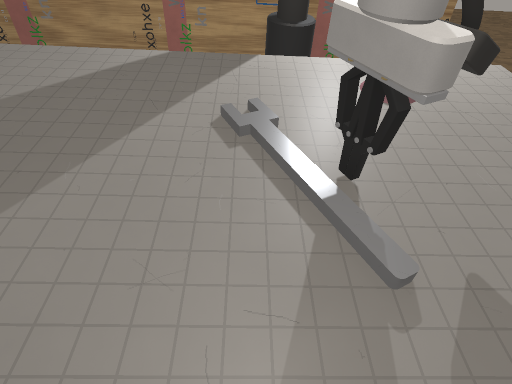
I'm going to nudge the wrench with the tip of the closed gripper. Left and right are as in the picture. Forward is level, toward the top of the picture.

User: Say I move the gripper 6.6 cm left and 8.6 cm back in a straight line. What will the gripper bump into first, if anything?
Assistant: The wrench
